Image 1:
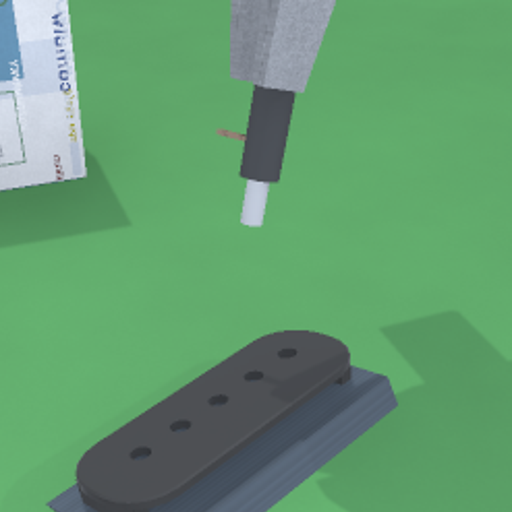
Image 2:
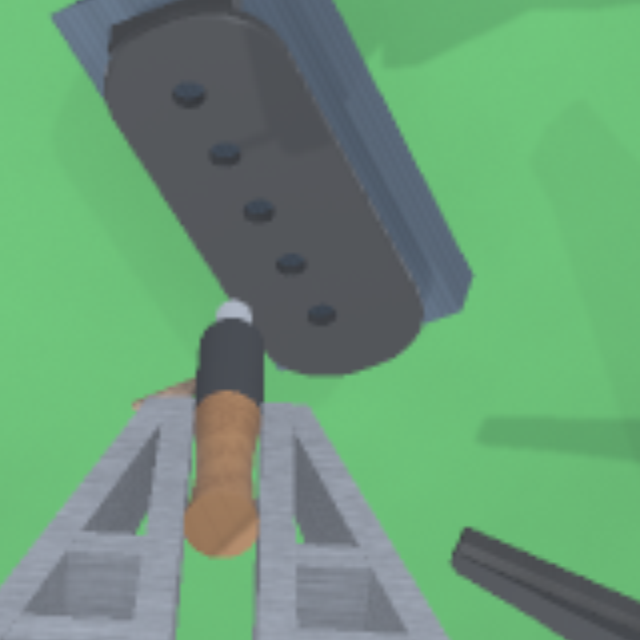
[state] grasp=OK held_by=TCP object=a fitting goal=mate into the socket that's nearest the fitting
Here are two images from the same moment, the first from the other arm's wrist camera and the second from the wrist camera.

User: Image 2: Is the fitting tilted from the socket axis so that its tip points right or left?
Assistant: Right
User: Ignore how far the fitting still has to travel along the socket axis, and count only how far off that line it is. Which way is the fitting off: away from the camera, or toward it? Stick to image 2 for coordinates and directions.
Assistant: toward
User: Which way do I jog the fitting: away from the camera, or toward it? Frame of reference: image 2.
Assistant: away
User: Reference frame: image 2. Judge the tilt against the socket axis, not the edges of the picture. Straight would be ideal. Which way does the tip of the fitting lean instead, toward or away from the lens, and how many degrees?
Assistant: Away from the lens, 19.2°
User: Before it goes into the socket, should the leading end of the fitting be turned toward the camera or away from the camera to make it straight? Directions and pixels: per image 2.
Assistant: toward
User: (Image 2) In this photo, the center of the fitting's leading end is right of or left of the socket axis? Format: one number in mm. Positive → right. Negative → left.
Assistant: +0.6
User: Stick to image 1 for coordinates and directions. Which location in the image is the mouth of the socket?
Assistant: (253, 375)
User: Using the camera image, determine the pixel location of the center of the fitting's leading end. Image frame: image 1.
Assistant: (250, 223)
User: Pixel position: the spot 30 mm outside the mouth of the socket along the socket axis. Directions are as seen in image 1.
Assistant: (236, 229)
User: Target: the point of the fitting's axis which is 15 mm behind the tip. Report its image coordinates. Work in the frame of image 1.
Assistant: (267, 131)
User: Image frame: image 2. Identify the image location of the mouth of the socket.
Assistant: (225, 155)
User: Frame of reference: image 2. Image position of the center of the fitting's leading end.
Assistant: (233, 315)
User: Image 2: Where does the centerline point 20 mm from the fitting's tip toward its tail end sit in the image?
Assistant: (228, 404)
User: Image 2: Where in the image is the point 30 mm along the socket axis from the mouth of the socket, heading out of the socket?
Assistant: (229, 330)
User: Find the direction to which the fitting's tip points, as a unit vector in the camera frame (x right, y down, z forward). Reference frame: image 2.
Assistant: [-0.01, -0.36, 0.93]
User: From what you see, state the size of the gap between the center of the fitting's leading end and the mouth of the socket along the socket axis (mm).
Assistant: 30.4
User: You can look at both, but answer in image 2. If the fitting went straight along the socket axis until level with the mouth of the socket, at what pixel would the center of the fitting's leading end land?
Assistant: (229, 138)
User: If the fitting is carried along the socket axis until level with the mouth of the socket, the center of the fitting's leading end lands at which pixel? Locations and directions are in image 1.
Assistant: (266, 373)
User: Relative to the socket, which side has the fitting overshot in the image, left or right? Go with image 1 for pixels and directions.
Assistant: Right
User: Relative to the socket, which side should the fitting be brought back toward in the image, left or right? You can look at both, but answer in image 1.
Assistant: Left
